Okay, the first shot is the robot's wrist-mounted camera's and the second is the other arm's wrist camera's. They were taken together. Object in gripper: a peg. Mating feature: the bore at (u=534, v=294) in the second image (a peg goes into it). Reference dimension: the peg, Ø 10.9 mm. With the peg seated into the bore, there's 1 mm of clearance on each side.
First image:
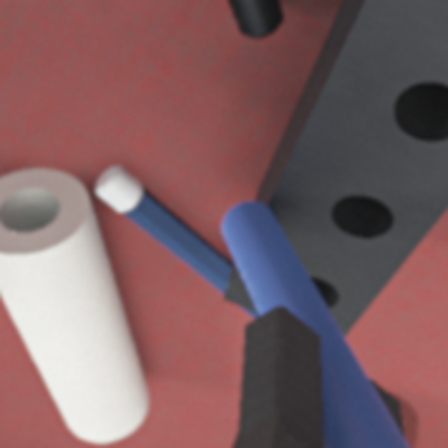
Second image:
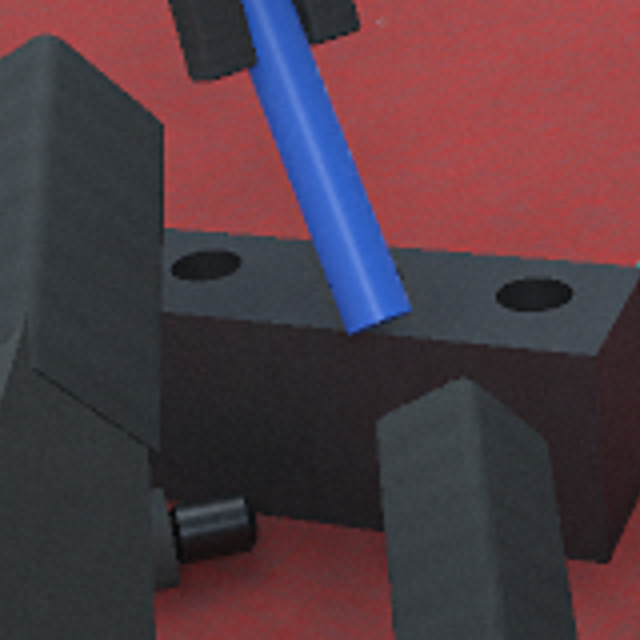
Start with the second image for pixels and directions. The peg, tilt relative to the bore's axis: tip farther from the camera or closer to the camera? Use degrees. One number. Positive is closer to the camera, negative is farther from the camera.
30
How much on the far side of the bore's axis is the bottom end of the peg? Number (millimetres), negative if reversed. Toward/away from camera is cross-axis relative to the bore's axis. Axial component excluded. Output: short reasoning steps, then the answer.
The second image: tip at (380, 323), bore at (534, 294)
The first image: tip at (248, 224), bore at (312, 293)
Let g be the gap along the axis, d the offset away from the second image's camera, and s the offset to the right in the second image
s ≈ -25.1 mm
In the second image it looks -3.0 mm out along the axis: 0.9 g + 0.44 d + 0.02 s = -3.0
In the first image it looks -16.0 mm across the axis (right is positive): 0.99 d + 0.15 s = -16.0
Solving: g = 3.3 mm, d = -12.4 mm
Final answer: -12.4
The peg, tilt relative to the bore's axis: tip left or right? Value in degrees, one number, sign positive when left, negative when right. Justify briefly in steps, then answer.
Tip at (380, 323)
50 mm back along its center line: (270, 36)
If it were straight, that would be at (350, 25)
The difference has a component of 91.0 px left
At about 6.35 px/mm, that's 91.0 / 6.35 = 14.3 mm
Its tail end leans asin(14.3 / 50) = 17° that way, so its tip points right
Final answer: -17
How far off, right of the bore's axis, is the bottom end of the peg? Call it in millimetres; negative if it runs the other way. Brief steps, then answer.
Tip at (380, 323), bore at (534, 294)
Gap along the axis ≈ 3.2 mm
Pushed straight in, it lands at (382, 340)
Its miss has a component of 155.4 px left
Scale that way ≈ 6.19 px/mm
Offset = 155.4 / 6.19 = 25.1 mm
Final answer: -25.1
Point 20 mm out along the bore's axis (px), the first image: (295, 366)
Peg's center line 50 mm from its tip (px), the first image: (329, 381)
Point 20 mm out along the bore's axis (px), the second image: (526, 182)
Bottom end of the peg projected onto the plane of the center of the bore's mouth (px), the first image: (251, 213)
